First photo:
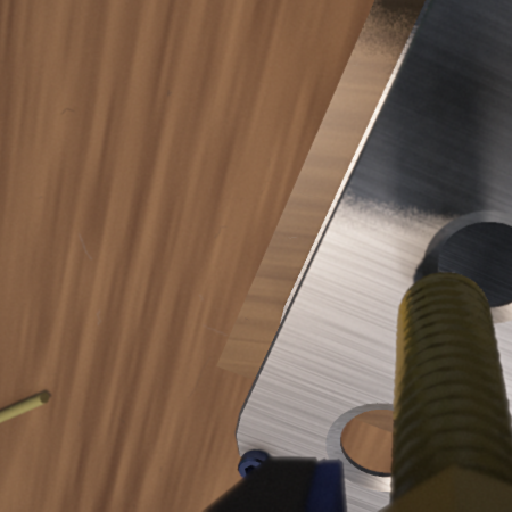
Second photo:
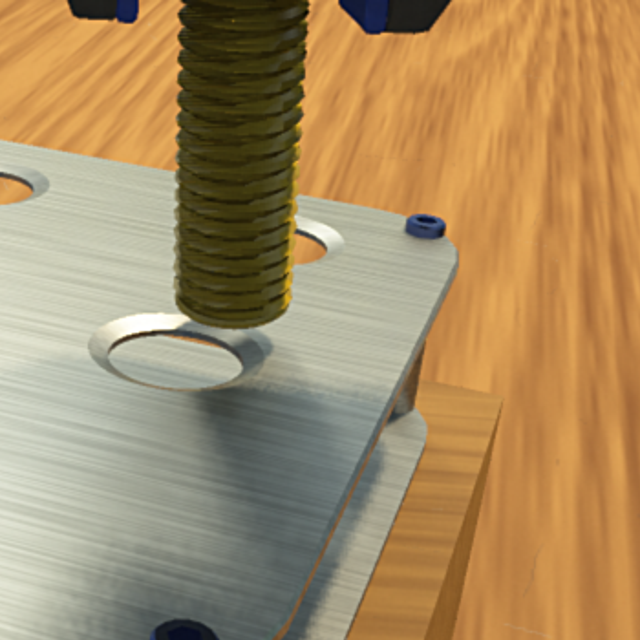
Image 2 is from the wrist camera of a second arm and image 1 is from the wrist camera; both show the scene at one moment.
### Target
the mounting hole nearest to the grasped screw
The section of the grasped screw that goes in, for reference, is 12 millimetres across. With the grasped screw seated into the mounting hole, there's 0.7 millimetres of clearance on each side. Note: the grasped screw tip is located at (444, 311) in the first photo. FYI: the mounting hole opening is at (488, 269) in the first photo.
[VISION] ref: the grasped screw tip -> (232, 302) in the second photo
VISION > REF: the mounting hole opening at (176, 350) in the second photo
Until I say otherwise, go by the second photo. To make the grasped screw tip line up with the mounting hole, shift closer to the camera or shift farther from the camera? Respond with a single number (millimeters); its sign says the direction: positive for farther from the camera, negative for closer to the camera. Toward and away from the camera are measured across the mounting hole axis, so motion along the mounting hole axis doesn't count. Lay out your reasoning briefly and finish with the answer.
The second photo: tip at (232, 302), mounting hole at (176, 350)
The first photo: tip at (444, 311), mounting hole at (488, 269)
Let g be the gap along the axis, d the offset away from the second photo's camera, and s the offset to the right in the second photo
s ≈ 5.0 mm
In the second photo it looks 5.3 mm out along the axis: 0.9 g + 0.43 d - 0.01 s = 5.3
In the first photo it looks 4.9 mm out along the axis: 0.58 g + 0.79 d - 0.2 s = 4.9
Solving: g = 3.7 mm, d = 4.8 mm
Answer: -4.8
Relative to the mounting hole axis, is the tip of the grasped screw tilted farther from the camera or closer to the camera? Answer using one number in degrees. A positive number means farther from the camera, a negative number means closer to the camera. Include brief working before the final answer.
If it were straight, the grasped screw would be seen about 67° from end-on
It's seen about 61° from end-on
Its tail end leans 67 - 61 = 6° closer to the camera, so its tip points farther from the camera
Answer: 6
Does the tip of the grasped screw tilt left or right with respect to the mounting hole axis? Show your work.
Tip at (232, 302)
20 mm back along its center line: (239, 111)
If it were straight, that would be at (253, 105)
The difference has a component of 13.4 px left
At about 10.8 px/mm, that's 13.4 / 10.8 = 1.2 mm
Its tail end leans asin(1.2 / 20) = 3° that way, so its tip points right
Answer: right
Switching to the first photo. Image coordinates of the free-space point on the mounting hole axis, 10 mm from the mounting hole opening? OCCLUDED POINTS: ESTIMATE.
(491, 321)
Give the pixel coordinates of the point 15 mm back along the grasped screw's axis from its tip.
(450, 396)
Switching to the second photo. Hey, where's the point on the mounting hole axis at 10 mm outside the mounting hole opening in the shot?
(184, 255)
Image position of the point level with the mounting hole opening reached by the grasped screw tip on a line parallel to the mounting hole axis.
(228, 335)
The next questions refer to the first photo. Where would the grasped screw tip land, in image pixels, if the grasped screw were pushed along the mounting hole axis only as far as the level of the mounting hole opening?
(444, 293)
